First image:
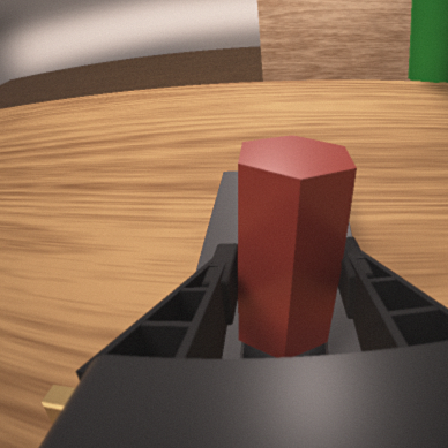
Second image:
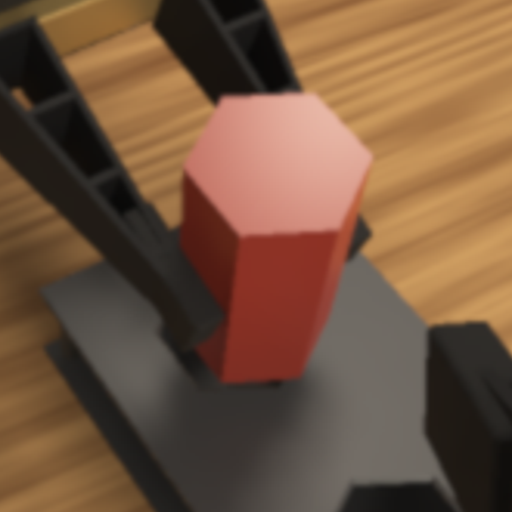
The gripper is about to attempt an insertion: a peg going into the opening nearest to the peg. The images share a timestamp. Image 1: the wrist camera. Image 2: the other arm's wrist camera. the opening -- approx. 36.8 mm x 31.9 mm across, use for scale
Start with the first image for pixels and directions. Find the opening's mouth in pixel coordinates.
[284, 357]
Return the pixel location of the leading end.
[282, 323]
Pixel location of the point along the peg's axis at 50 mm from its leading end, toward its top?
[292, 203]
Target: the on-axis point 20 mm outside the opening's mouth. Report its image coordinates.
[281, 326]
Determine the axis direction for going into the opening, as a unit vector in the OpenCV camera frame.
[0.07, 0.85, 0.53]
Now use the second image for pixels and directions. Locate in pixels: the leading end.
[253, 320]
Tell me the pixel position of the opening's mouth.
[233, 331]
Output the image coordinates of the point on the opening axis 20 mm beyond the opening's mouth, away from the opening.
[239, 281]
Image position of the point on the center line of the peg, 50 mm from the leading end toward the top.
[272, 206]
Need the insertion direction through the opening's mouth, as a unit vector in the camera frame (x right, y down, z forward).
[-0.01, 0.67, 0.74]
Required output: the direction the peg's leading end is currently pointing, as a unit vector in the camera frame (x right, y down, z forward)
[0.02, 0.55, 0.84]
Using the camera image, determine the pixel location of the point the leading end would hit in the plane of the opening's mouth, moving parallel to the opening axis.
[249, 350]
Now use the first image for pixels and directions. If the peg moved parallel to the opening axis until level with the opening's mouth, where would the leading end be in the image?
[284, 343]
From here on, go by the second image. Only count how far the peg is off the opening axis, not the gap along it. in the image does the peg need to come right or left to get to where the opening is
left
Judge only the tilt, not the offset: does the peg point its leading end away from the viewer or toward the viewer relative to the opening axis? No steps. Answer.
Away
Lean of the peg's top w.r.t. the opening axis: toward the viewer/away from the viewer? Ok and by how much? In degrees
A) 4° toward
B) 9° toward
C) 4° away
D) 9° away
B
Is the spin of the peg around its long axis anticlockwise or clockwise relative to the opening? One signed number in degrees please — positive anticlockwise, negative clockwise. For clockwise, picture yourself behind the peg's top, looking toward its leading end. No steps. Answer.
2
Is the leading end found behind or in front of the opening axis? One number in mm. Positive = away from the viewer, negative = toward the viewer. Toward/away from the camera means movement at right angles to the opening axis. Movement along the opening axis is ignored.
-5
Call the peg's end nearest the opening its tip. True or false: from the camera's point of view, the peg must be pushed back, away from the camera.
True
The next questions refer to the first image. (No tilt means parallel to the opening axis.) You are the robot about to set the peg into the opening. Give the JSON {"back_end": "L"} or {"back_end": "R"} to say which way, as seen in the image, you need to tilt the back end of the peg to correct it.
{"back_end": "L"}
